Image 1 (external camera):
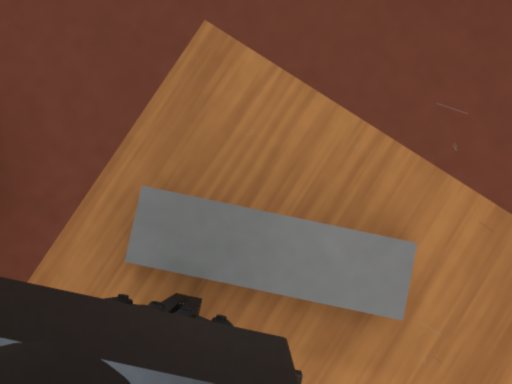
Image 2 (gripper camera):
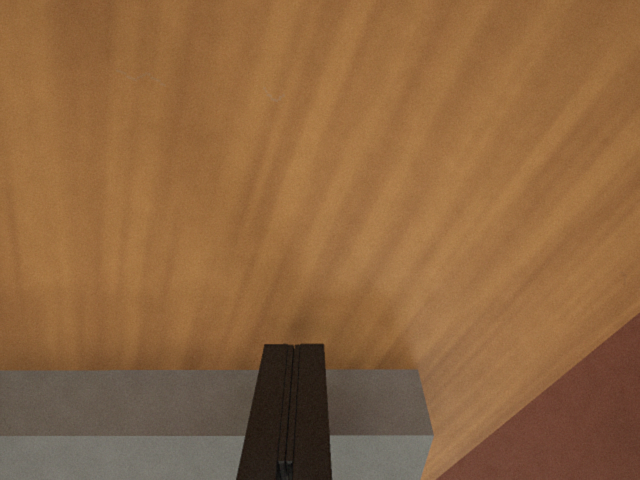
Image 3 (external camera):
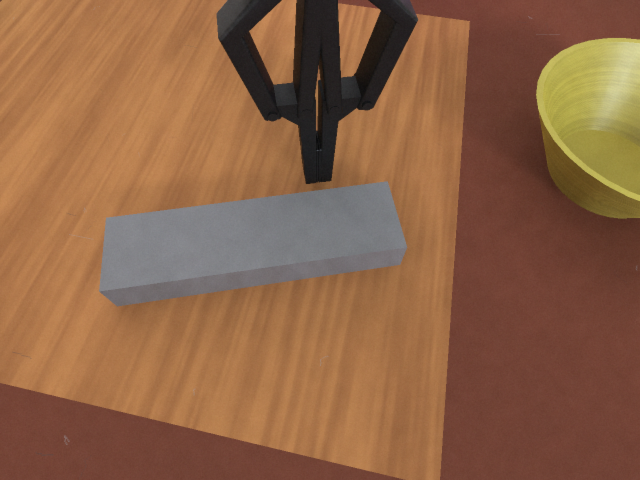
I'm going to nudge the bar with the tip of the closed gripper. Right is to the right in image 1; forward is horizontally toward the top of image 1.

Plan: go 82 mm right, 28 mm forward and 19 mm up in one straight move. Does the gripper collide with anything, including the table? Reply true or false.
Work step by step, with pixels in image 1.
Path of the gripper's tip: (186, 308) to (343, 258)
Height above the table: 11 mm to 30 mm
After 24 mm, a finger hits the bar at (232, 283).
Answer: true
